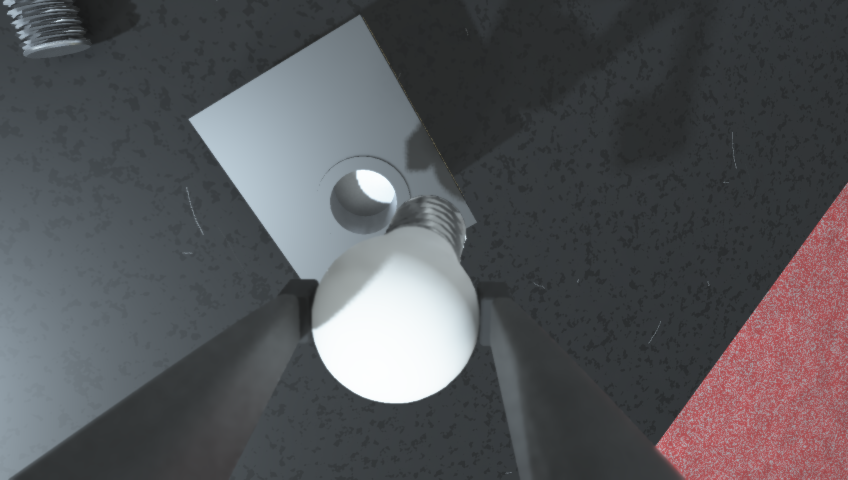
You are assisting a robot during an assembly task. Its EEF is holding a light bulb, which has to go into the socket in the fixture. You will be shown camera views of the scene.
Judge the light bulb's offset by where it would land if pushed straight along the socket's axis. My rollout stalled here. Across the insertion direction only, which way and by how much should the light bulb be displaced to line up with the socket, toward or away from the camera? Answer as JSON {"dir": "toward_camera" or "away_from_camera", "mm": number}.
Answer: {"dir": "away_from_camera", "mm": 1.7}
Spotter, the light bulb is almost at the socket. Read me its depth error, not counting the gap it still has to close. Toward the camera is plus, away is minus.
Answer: +1.7 mm
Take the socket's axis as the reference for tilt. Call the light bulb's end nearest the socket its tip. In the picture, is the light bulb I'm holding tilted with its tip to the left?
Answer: No
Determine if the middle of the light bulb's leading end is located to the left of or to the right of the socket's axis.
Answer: Right
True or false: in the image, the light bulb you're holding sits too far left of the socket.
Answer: False
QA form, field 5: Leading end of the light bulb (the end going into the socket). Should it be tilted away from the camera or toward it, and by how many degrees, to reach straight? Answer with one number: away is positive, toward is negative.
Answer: 7°
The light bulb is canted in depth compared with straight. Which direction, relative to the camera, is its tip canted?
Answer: Toward the camera
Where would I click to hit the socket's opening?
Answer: (363, 202)
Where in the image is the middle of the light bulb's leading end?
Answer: (429, 227)
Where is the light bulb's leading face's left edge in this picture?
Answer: (396, 226)
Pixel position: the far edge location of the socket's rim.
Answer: (366, 234)
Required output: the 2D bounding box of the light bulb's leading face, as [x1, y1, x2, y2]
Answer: [396, 195, 463, 258]
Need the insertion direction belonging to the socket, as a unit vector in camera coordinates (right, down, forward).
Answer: [-0.07, -0.33, 0.94]
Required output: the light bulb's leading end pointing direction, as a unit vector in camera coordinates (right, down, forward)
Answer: [0.17, -0.45, 0.88]
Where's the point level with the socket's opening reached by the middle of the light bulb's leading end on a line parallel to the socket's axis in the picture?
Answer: (420, 194)
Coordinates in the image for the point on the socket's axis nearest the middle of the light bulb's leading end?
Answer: (360, 238)
